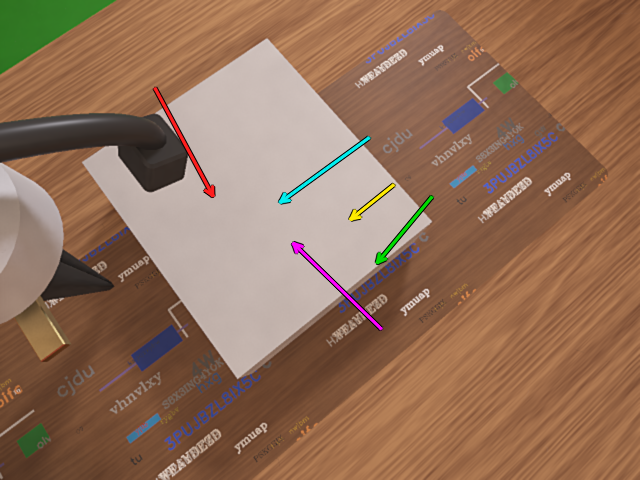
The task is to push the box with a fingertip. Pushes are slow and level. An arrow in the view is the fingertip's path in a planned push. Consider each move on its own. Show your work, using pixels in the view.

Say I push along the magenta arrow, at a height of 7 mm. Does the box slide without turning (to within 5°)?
Center of mass: [259, 205]
Path: [380, 328] to [293, 243]
The line of the push goes through the center of mass.
That leaves almost no lever to turn it.
Answer: Yes.

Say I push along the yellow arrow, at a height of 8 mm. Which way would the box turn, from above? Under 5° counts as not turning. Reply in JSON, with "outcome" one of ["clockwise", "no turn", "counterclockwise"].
Center of mass: [259, 205]
Path: [393, 185] to [351, 218]
Looking along the push, its line passes 49 mm left of the center of mass.
Pushing on the left turns it clockwise.
Answer: {"outcome": "clockwise"}

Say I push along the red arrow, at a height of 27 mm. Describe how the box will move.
Center of mass: [259, 205]
Path: [155, 88] to [212, 195]
Looking along the push, its line passes 28 mm right of the center of mass.
Pushing on the right turns it counterclockwise.
Answer: It slides, and turns counterclockwise by about 10° (seen from above).
